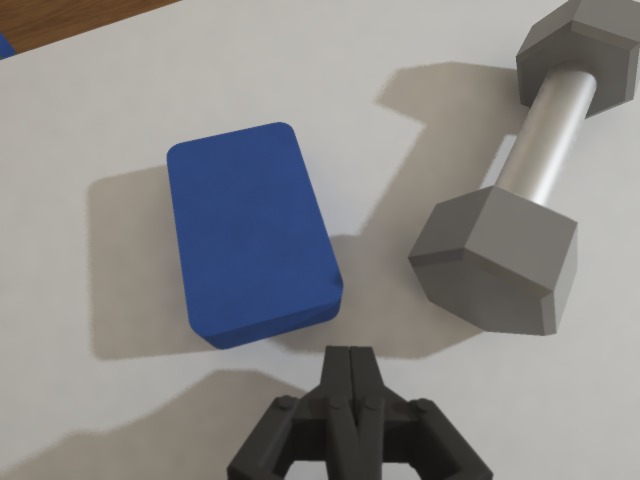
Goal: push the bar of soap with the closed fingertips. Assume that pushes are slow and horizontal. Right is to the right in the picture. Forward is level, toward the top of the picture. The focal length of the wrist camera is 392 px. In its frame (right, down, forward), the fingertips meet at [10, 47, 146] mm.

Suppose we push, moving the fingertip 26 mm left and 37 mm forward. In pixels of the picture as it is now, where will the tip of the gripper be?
[283, 271]

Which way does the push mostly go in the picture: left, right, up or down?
up

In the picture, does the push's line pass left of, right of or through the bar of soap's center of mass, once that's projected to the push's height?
Through it

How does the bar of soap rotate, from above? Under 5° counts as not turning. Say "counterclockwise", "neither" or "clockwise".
neither

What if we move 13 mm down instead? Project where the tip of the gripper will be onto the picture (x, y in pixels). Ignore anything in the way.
[346, 370]

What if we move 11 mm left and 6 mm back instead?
[318, 381]

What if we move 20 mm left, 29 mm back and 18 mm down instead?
[296, 452]
